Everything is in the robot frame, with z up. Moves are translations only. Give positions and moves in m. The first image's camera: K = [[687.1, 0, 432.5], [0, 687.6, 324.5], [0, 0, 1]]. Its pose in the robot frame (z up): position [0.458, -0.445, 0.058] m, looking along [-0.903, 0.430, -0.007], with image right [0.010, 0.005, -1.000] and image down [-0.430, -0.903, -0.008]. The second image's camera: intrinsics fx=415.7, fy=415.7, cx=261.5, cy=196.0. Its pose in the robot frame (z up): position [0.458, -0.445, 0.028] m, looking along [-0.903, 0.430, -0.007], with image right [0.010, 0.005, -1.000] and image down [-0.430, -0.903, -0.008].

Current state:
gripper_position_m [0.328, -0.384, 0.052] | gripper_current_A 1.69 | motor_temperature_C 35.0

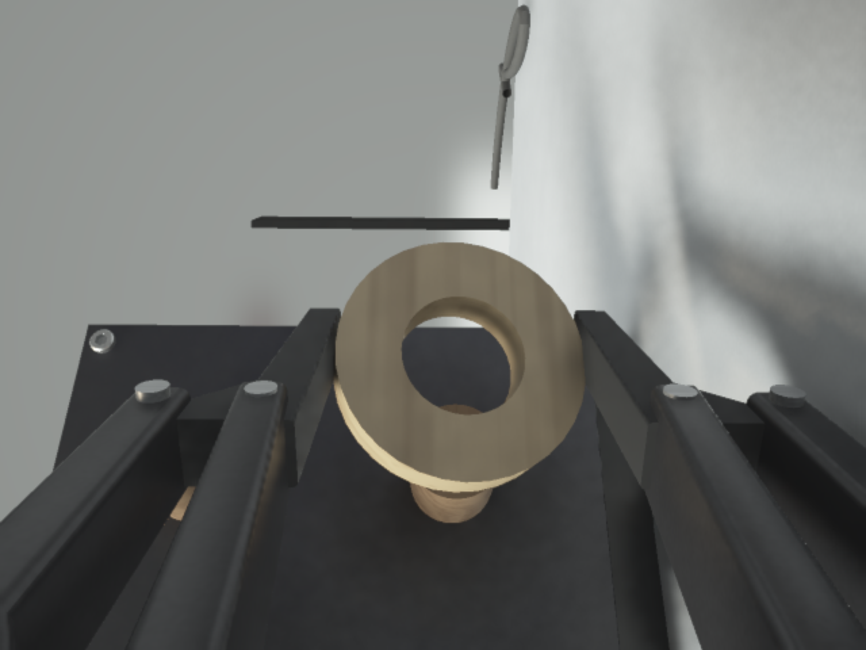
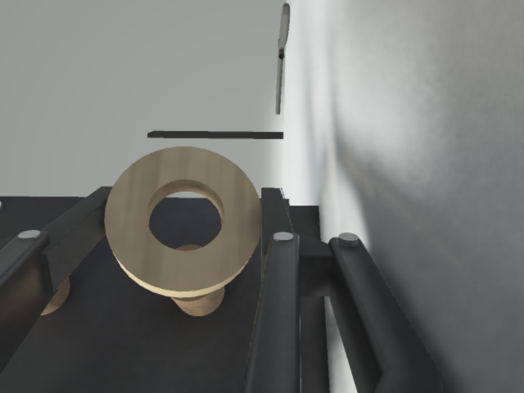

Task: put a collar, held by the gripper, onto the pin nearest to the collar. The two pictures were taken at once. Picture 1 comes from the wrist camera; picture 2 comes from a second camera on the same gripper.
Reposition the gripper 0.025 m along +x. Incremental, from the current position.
[0.025, 0.000, 0.000]
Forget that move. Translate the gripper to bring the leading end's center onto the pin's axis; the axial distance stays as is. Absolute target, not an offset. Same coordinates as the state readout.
[0.328, -0.397, 0.051]
